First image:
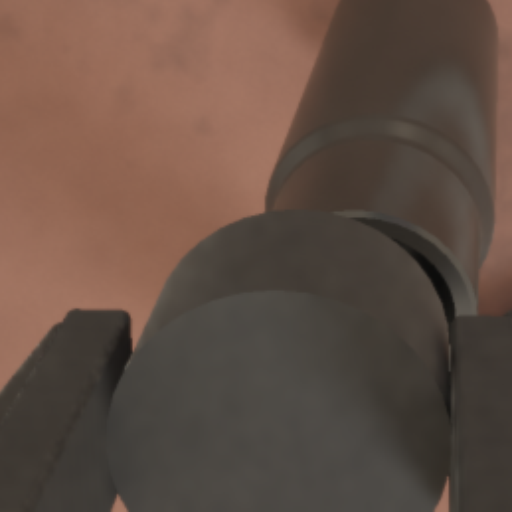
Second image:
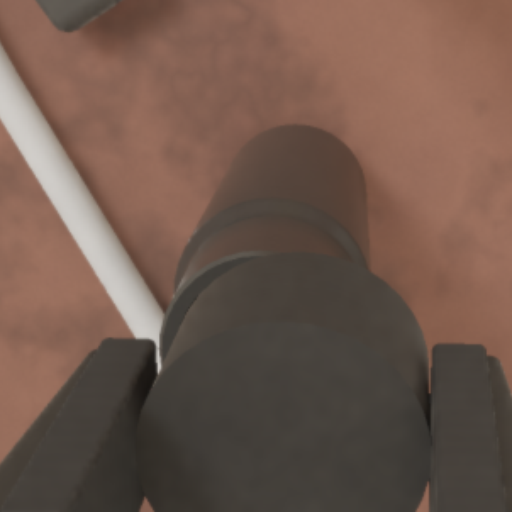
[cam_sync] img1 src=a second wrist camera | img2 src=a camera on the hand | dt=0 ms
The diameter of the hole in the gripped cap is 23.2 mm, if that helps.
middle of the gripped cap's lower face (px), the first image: (300,346)
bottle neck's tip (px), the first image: (360,315)
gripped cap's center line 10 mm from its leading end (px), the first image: (288,404)
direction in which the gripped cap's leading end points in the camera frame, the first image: [-0.02, -0.27, 0.96]
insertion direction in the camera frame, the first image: [0.04, -0.37, 0.93]
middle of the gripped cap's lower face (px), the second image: (301,369)
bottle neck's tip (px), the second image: (260,348)
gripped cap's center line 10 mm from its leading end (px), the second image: (291,419)
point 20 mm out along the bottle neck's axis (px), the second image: (242,429)
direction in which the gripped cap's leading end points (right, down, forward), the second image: [-0.02, -0.27, 0.96]
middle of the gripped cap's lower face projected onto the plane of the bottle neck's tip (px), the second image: (304,349)
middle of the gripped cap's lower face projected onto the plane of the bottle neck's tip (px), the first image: (309,312)
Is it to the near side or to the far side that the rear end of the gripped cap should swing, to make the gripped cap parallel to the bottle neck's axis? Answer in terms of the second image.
near side
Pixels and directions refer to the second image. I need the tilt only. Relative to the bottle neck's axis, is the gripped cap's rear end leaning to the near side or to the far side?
far side
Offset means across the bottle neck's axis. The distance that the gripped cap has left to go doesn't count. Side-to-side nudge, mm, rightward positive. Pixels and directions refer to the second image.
-5 mm
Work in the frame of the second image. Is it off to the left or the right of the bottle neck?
right
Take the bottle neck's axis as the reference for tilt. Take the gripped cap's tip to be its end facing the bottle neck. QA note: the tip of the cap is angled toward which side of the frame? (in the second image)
Right
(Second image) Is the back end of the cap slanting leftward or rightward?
It slants leftward.
